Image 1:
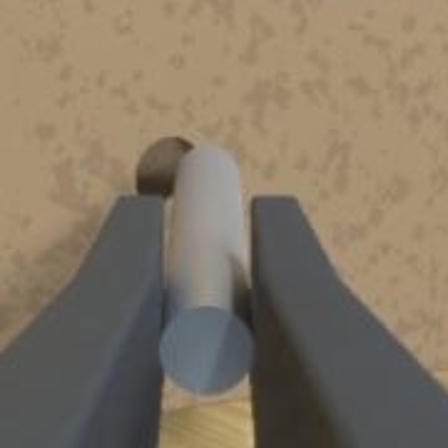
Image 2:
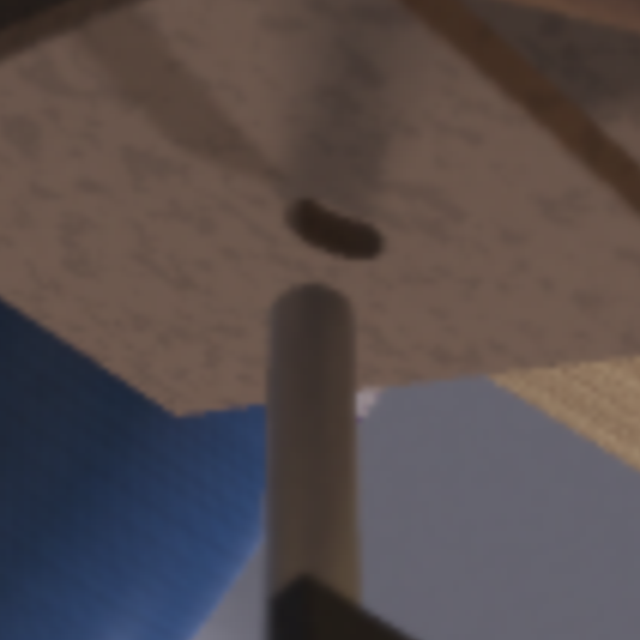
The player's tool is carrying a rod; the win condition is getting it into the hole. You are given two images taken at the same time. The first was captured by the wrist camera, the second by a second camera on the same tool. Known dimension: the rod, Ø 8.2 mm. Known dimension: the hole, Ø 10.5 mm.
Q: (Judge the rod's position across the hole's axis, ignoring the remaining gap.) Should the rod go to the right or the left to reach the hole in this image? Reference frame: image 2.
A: The left

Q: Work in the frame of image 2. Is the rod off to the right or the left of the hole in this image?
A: The right

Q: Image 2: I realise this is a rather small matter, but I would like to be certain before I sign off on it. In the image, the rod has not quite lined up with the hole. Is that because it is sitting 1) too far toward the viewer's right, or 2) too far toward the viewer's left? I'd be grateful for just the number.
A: 1

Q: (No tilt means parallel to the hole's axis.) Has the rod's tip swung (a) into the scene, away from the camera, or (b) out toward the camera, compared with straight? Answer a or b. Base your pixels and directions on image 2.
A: a

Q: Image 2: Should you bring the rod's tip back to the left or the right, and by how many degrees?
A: The right, 13°

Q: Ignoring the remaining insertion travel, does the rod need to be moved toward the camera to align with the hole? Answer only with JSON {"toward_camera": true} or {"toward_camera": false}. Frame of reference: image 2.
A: {"toward_camera": true}

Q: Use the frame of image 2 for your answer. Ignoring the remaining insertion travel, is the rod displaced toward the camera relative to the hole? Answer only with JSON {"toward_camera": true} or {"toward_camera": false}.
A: {"toward_camera": false}

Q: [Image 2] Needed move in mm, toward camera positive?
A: 0.7 mm
